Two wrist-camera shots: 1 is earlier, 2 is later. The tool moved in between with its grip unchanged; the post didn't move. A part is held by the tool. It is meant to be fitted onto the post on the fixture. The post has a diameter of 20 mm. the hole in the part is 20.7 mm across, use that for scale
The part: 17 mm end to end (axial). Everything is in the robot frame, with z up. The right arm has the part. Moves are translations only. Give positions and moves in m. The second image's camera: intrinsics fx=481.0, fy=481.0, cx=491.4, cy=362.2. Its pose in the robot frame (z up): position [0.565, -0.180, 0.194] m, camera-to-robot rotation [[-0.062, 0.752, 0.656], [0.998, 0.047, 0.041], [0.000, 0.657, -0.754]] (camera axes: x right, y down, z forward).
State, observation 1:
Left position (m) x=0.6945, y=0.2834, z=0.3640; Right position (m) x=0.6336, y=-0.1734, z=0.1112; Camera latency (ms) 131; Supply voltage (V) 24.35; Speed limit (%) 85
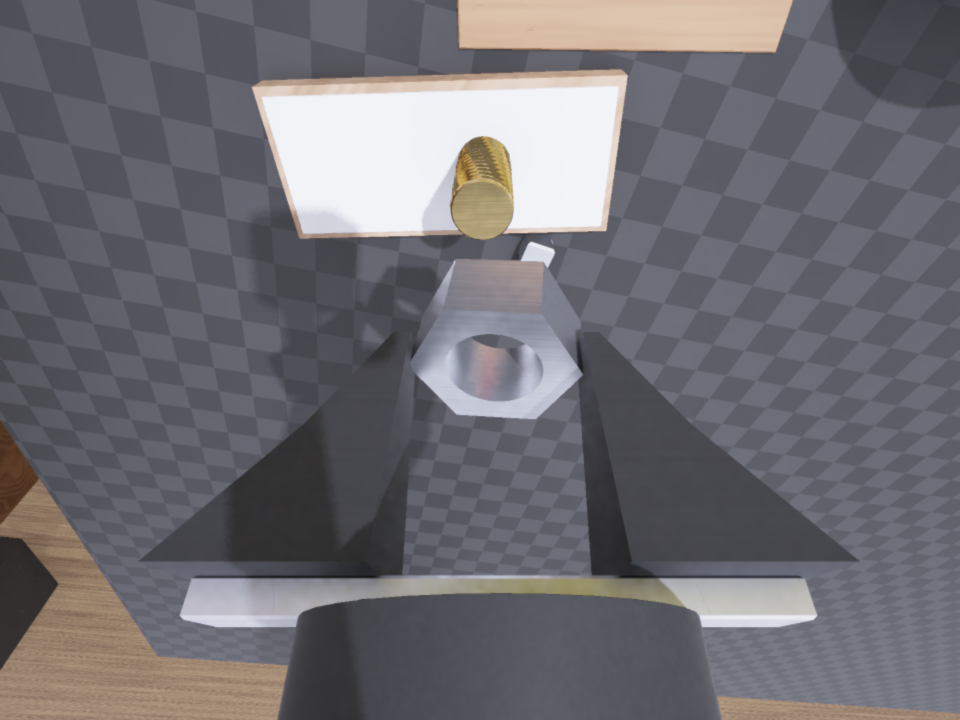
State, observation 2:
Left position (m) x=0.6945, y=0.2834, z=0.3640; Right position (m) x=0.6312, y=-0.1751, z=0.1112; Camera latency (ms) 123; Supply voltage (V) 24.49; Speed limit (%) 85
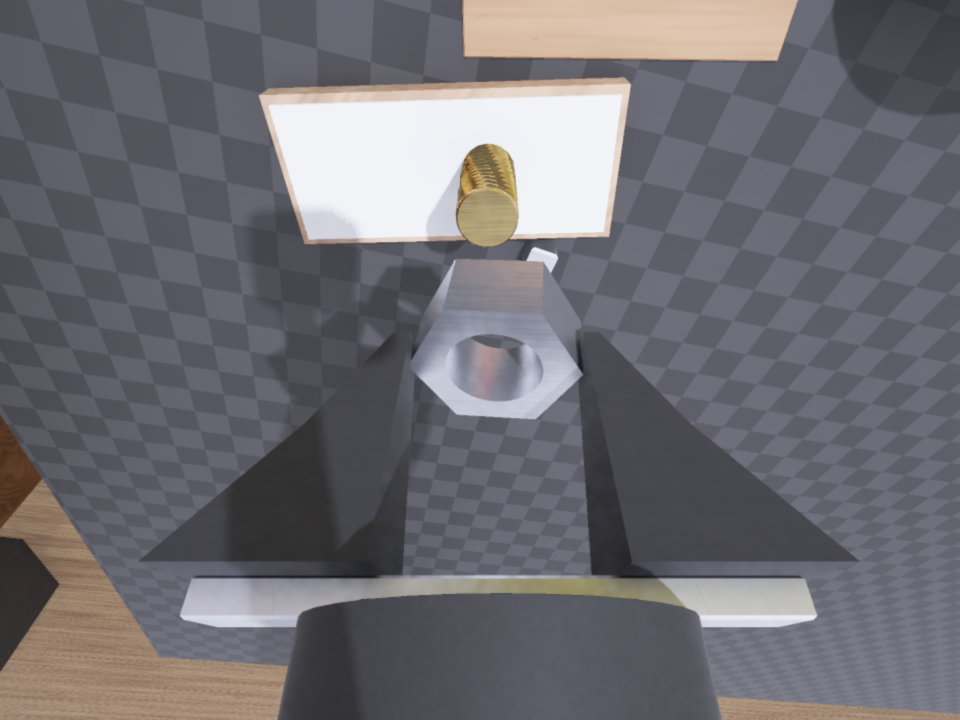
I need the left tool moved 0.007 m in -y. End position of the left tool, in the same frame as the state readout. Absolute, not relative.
x=0.6945, y=0.2764, z=0.3640
